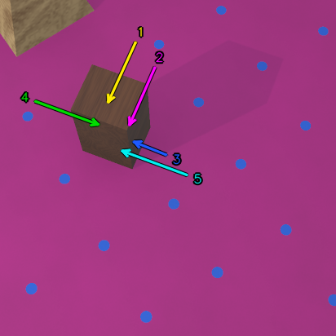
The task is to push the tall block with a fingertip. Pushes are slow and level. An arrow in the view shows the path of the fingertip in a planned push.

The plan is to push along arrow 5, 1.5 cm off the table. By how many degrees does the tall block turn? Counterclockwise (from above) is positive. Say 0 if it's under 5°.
-21
